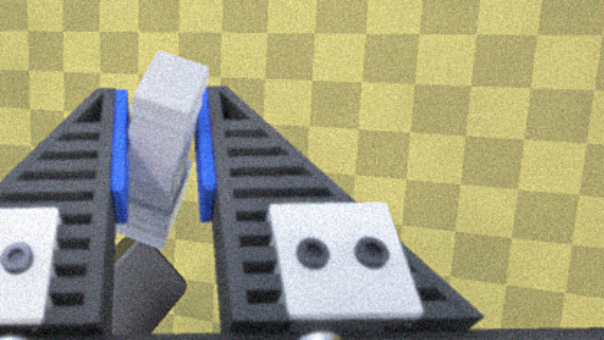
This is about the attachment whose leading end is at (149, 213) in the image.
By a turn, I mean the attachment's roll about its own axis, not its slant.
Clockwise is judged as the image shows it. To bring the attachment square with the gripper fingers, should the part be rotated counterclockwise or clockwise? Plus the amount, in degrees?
21° counterclockwise
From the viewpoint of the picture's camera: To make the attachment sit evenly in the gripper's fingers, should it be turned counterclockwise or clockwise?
counterclockwise
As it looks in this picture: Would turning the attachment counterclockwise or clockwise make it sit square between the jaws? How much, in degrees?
21° counterclockwise
